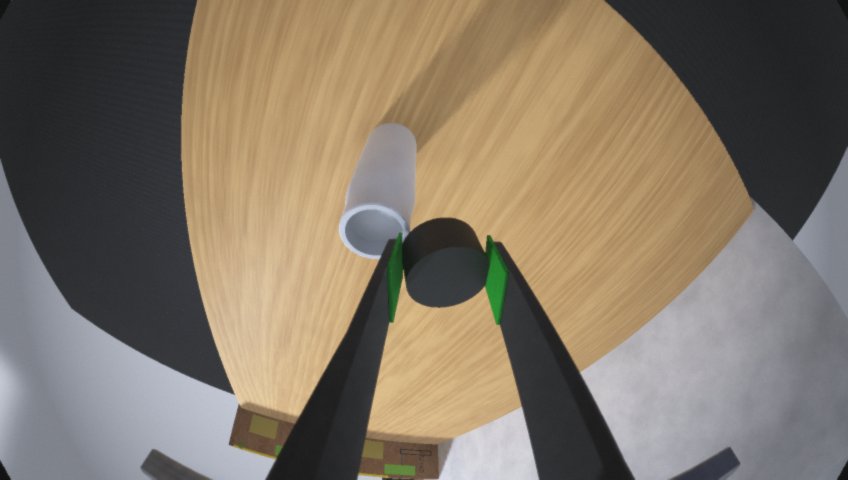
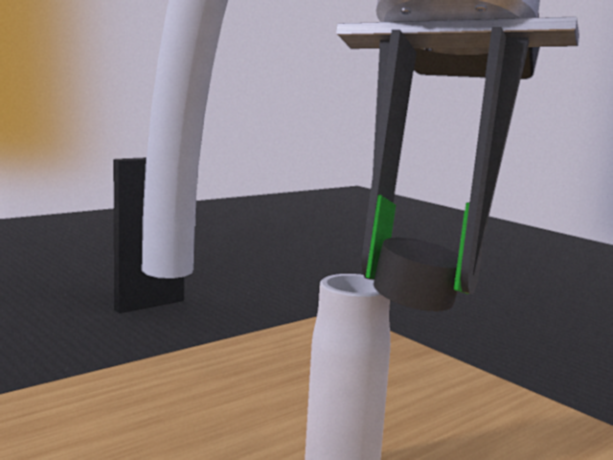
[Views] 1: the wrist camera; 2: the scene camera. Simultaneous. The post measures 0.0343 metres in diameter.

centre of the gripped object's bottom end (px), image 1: [439, 249]
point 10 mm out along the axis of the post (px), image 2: [357, 264]
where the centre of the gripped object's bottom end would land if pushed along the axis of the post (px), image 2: [412, 300]
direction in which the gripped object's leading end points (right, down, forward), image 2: [-0.20, 0.94, 0.28]
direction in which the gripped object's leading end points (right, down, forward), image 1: [-0.17, -0.62, 0.76]
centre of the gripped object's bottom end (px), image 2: [413, 293]
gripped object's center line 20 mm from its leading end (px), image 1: [449, 279]
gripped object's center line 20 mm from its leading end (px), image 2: [423, 253]

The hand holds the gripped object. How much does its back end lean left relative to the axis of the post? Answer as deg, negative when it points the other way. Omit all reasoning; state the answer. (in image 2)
-9

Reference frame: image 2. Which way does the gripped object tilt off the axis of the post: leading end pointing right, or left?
left
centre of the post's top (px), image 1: [373, 233]

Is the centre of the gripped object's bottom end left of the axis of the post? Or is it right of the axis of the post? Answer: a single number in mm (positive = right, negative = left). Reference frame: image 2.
+27.2

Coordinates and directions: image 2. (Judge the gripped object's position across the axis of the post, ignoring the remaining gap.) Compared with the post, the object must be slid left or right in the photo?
Left

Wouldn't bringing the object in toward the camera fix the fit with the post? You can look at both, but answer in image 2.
No

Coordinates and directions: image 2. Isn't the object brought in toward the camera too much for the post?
Yes
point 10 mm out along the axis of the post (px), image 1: [371, 247]
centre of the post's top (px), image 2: [355, 283]
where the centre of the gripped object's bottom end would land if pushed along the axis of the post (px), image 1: [439, 245]

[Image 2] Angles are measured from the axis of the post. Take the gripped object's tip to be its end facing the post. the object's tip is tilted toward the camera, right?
no

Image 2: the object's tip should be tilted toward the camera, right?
yes
